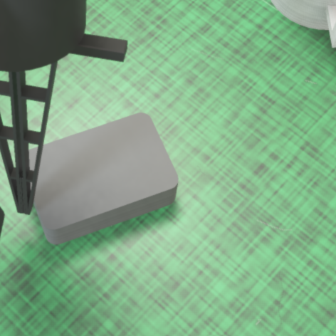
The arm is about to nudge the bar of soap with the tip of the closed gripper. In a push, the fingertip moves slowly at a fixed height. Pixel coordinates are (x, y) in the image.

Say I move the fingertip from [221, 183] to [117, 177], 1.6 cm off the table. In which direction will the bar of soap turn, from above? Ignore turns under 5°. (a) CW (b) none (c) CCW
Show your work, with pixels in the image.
In the image, it goes mostly left.
The center of mass is at [99, 177].
The push's line passes through the center of mass.
Pushing left, through the center of mass, slides it with almost no turn.
Answer: b
